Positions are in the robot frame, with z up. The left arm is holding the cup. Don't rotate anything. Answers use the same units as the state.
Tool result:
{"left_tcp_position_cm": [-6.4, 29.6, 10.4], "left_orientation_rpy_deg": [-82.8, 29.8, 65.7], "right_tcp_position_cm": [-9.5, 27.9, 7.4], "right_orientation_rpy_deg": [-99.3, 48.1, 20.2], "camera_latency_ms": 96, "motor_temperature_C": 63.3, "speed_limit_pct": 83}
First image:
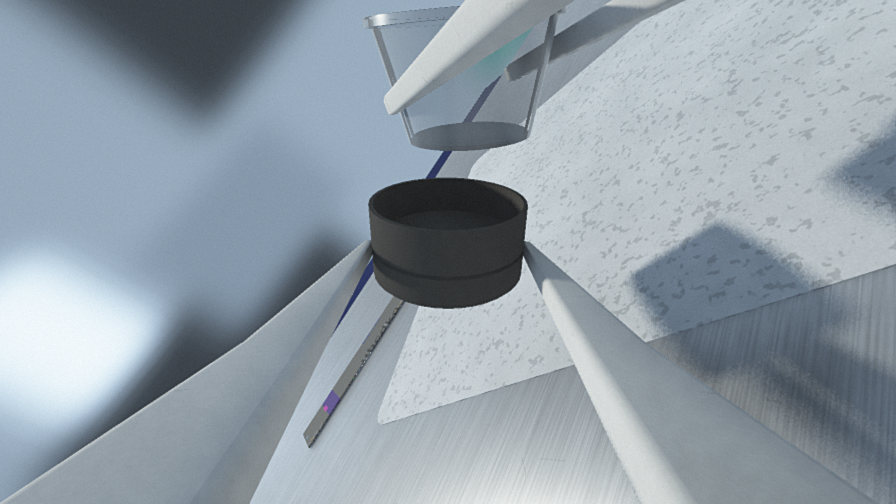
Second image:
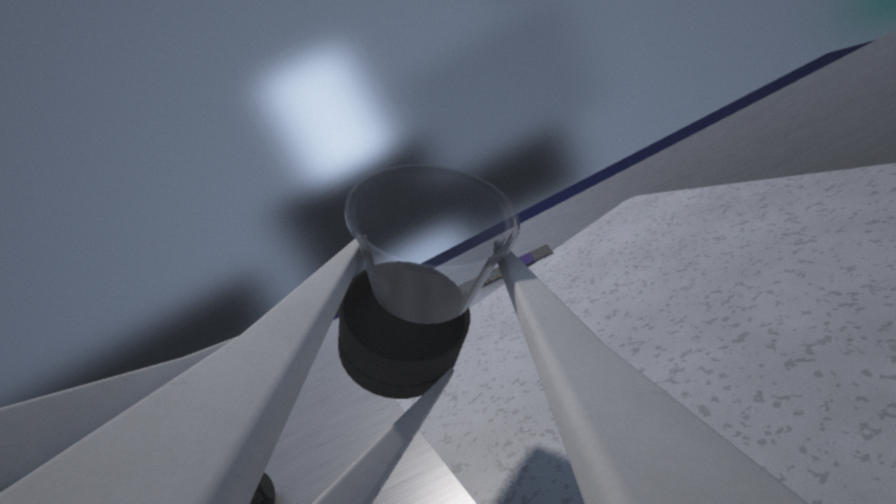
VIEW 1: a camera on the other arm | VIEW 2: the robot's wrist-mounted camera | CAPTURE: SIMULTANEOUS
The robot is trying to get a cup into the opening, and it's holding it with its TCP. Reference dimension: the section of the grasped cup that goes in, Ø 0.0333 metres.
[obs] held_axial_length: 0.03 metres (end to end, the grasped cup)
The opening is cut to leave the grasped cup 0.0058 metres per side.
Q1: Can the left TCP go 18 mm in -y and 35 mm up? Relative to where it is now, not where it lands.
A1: [0.0, -1.8, 3.5]
